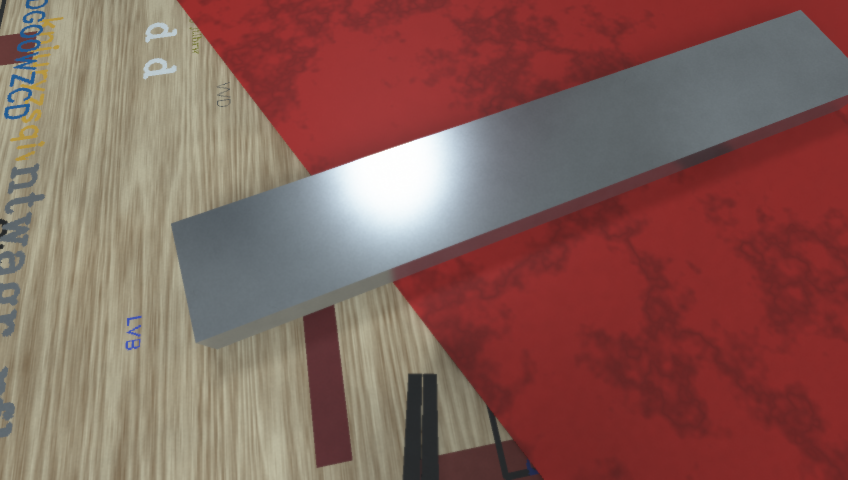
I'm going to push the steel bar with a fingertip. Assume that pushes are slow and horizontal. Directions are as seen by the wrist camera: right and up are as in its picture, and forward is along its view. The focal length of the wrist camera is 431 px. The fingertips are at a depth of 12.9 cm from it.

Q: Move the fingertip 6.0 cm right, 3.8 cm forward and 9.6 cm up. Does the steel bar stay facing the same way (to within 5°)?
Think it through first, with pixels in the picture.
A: The push goes from (422, 385) to (577, 105).
In the picture, it goes mostly up.
The center of mass is at (542, 160).
The push's line passes through the center of mass.
Pushing up, through the center of mass, slides it with almost no turn.
Answer: Yes
